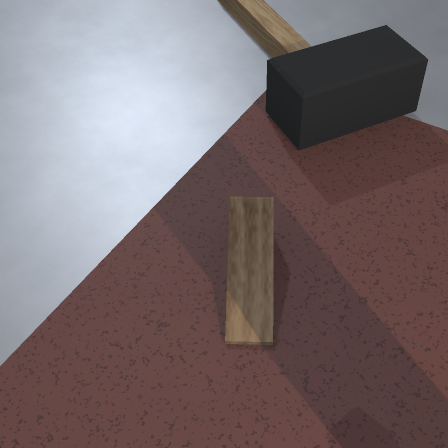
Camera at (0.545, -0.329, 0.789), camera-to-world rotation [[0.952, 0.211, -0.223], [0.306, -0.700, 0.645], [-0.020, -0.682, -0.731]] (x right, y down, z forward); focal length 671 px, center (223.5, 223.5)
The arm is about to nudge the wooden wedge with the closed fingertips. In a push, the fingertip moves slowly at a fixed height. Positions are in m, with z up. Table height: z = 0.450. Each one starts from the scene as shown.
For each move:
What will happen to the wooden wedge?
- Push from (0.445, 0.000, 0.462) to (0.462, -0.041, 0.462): It slides along with almost no turn.
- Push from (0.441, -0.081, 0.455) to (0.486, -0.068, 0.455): It slides, and turns counterclockwise by about 45° (seen from above).
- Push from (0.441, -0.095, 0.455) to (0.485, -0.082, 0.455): It slides, and turns counterclockwise by about 45° (seen from above).
